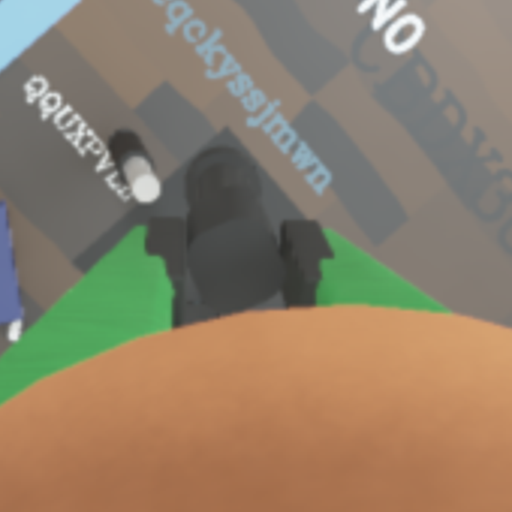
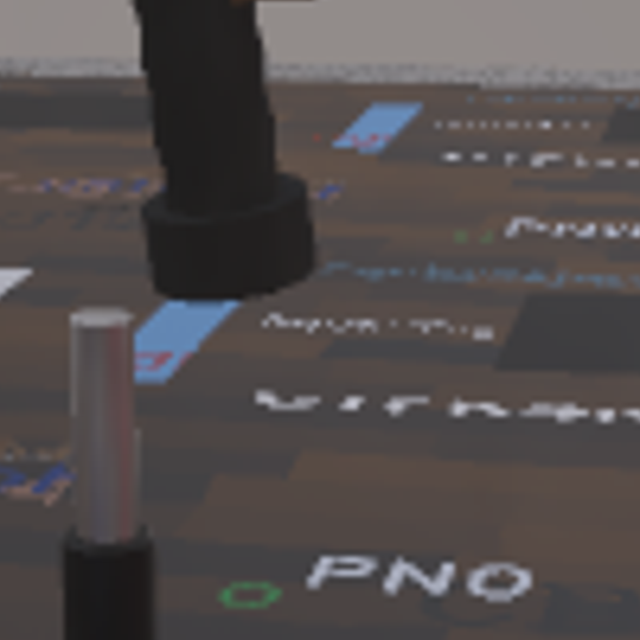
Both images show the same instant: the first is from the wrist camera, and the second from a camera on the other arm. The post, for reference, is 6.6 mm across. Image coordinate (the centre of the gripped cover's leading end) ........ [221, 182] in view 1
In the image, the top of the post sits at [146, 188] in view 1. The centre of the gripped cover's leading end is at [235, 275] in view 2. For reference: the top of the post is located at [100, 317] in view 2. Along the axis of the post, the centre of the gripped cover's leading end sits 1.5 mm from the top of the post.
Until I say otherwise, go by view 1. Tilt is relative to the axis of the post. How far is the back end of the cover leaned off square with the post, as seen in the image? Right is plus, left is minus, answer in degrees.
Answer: -9°
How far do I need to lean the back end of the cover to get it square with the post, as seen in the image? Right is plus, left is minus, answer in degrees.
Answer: 9°
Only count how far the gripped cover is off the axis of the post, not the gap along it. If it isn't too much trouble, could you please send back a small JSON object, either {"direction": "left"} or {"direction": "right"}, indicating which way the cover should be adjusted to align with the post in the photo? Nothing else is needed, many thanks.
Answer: {"direction": "left"}
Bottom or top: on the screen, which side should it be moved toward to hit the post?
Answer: bottom
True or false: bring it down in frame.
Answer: True
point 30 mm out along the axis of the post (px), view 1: [162, 220]
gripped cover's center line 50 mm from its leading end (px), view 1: [231, 236]
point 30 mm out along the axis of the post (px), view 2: [93, 28]
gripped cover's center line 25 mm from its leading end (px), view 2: [201, 50]
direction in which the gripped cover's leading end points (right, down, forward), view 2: [0.14, 0.94, 0.30]
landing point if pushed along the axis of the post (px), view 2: [235, 288]
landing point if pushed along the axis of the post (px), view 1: [220, 181]
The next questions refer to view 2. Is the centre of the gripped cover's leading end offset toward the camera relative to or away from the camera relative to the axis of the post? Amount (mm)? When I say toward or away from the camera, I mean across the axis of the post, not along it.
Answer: away, 11.5 mm
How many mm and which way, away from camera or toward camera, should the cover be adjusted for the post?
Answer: 11.5 mm toward the camera.
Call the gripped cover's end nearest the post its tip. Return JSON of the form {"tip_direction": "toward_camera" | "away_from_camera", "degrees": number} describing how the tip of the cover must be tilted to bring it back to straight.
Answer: {"tip_direction": "toward_camera", "degrees": 5}
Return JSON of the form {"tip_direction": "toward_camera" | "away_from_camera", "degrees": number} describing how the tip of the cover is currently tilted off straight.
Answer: {"tip_direction": "away_from_camera", "degrees": 5}
